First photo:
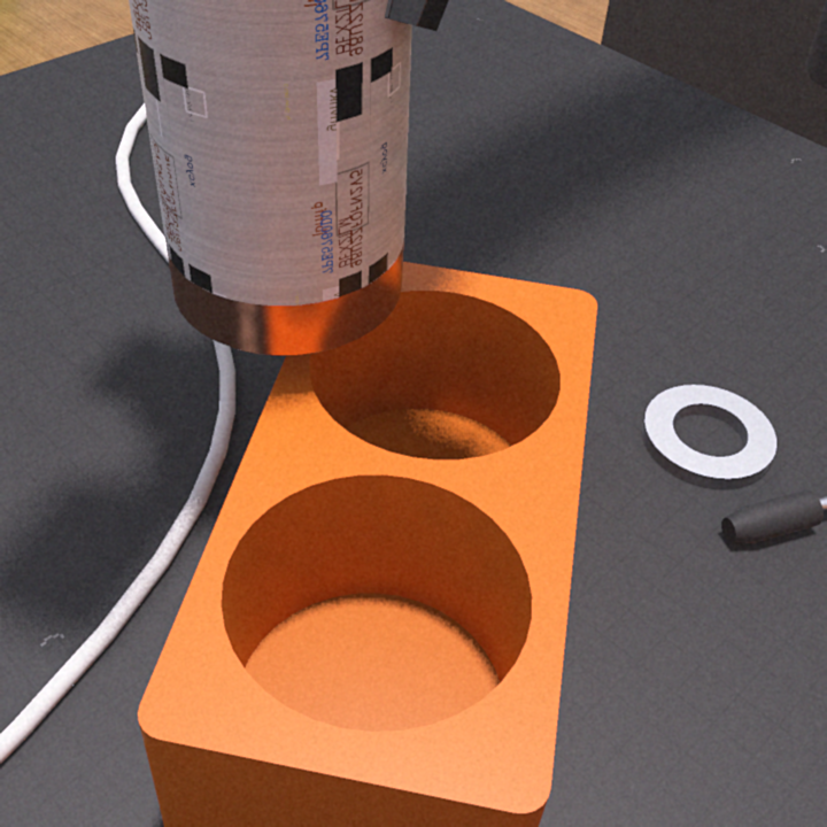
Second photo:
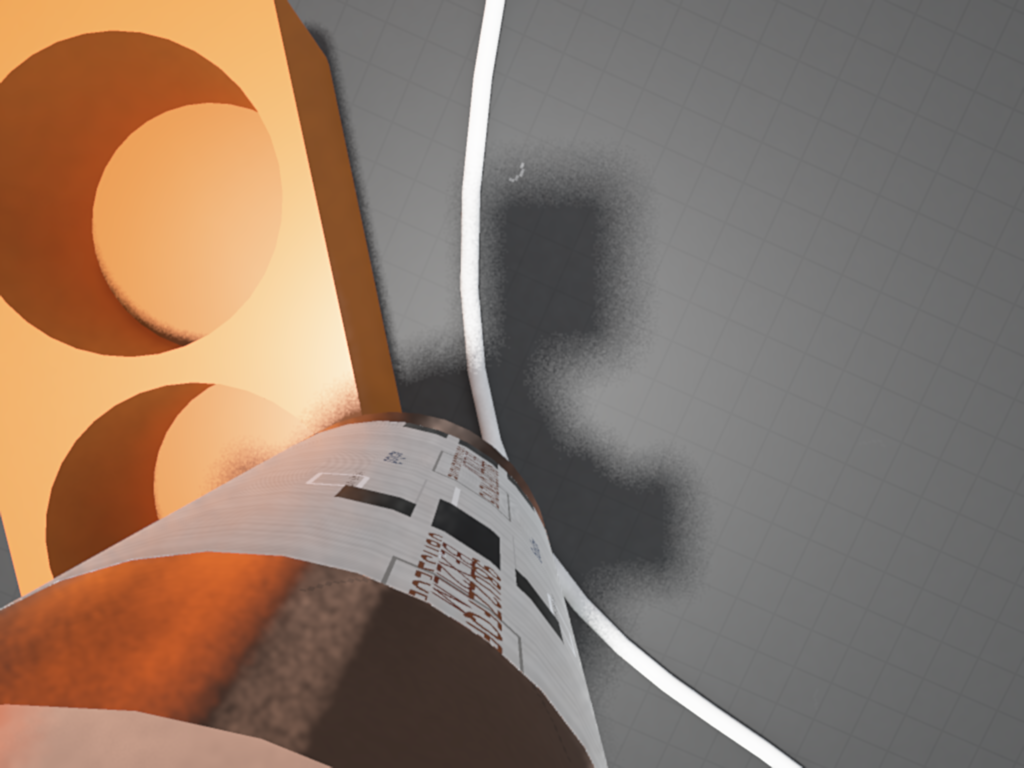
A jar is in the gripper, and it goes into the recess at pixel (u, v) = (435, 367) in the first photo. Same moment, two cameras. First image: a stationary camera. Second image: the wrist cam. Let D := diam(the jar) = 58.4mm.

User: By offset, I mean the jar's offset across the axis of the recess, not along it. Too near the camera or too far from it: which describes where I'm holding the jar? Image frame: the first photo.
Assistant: Too far from it.
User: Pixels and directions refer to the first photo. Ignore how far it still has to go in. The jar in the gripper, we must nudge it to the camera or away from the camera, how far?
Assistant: To the camera, 17.8 mm.
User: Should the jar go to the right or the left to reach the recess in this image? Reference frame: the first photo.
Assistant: The right
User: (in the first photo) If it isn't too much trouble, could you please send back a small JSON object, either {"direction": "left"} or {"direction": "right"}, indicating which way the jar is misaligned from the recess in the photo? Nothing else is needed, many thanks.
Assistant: {"direction": "left"}
